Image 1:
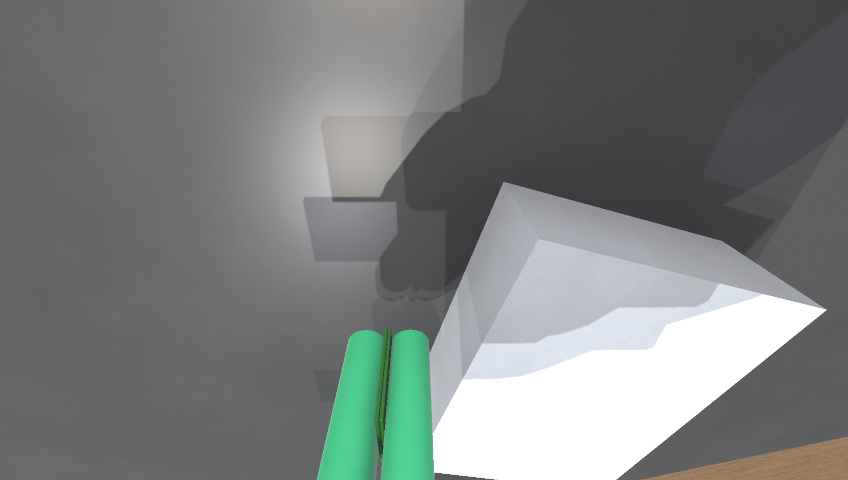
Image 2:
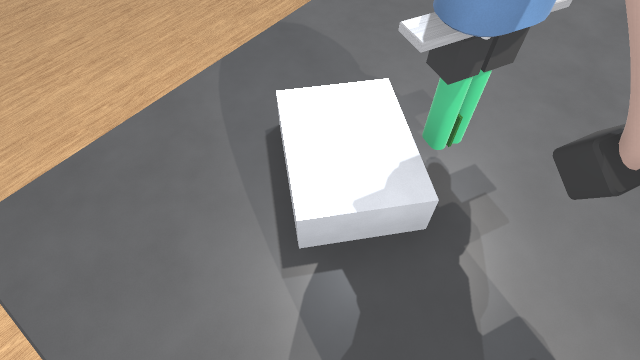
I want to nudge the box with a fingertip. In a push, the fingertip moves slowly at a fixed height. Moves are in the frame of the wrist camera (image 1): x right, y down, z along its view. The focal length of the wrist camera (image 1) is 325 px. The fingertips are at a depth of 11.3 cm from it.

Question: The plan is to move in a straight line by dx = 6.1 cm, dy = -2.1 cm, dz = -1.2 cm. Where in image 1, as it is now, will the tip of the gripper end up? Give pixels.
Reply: [581, 294]

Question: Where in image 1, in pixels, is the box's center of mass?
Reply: [560, 361]

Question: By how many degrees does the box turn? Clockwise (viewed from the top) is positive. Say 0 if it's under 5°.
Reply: 30

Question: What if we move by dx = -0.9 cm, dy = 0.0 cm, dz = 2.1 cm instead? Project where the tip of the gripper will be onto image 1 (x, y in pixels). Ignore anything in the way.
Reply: [374, 332]

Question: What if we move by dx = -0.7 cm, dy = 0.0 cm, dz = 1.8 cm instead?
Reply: [376, 334]

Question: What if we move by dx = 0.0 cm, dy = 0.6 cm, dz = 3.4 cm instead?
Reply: [397, 337]
